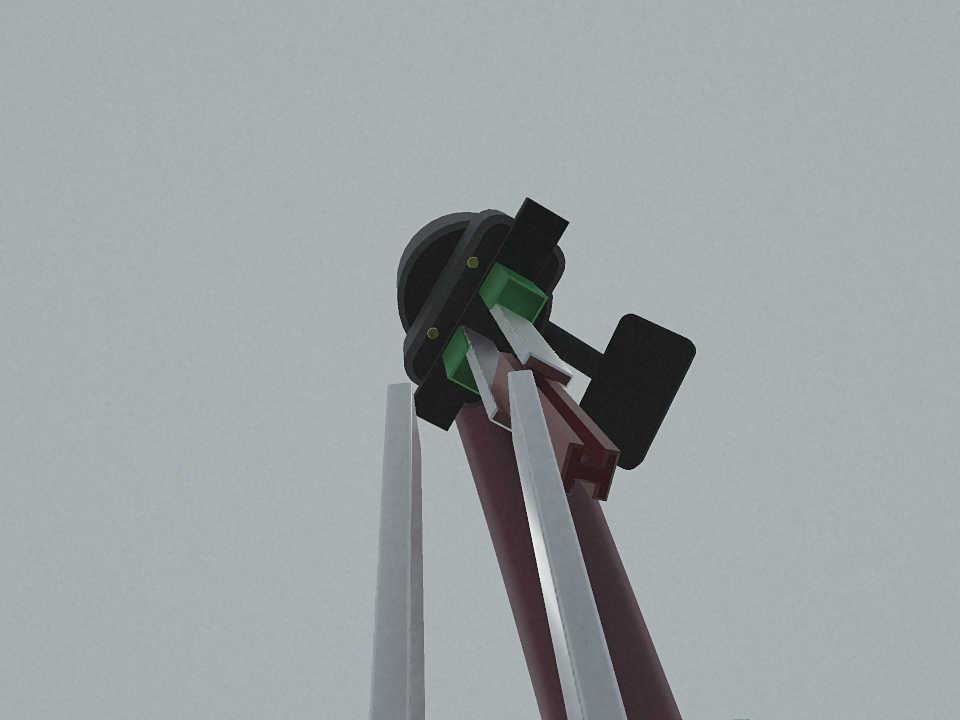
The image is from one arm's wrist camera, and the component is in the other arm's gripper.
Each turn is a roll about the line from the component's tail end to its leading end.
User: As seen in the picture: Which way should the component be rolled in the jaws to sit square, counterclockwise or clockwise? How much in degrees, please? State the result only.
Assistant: Clockwise, 17°
